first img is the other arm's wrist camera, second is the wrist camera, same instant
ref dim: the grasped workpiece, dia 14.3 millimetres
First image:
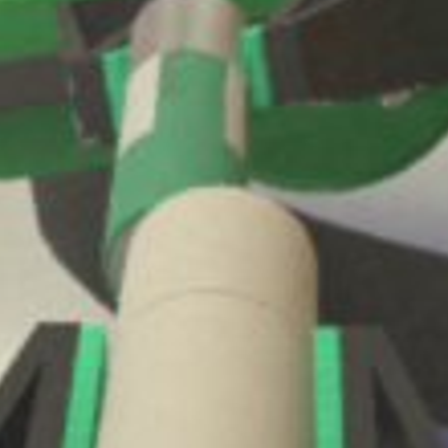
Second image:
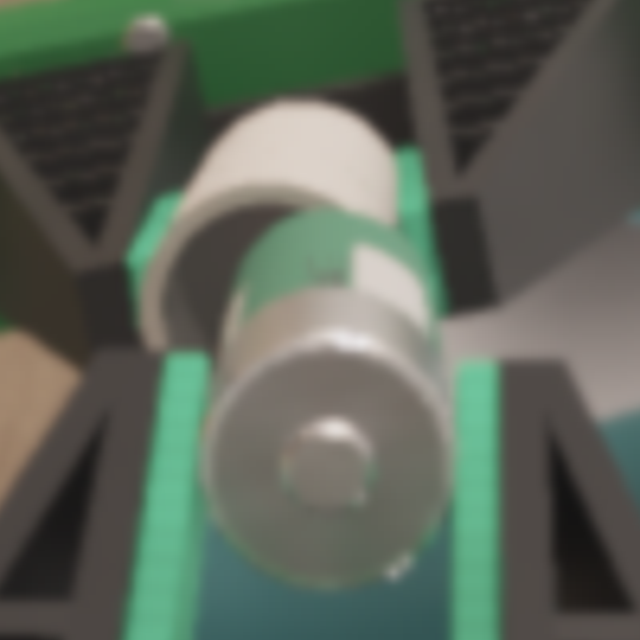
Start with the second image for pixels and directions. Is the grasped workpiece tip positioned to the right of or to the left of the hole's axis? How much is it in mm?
4.6 mm right
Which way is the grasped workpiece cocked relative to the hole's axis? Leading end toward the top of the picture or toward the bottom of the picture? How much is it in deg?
0°
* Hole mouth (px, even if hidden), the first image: [221, 266]
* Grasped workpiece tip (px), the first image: [175, 267]
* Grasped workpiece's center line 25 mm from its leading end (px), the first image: [184, 142]
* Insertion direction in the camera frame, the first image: [-0.03, 0.54, -0.84]
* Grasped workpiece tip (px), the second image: [333, 307]
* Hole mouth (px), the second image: [269, 309]
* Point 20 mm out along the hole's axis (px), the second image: [252, 362]
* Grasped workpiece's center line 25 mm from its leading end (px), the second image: [331, 376]
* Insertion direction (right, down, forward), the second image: [0.01, -0.15, 0.99]
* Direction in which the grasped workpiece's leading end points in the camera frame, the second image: [-0.02, -0.15, 0.99]
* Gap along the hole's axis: 0.7 mm
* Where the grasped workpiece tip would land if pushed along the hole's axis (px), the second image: [333, 305]
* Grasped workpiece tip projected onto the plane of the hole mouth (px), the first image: [174, 270]
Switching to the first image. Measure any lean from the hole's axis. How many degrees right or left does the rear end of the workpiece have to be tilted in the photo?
2° right.
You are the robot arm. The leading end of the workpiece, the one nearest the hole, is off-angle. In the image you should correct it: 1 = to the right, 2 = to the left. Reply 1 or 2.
2
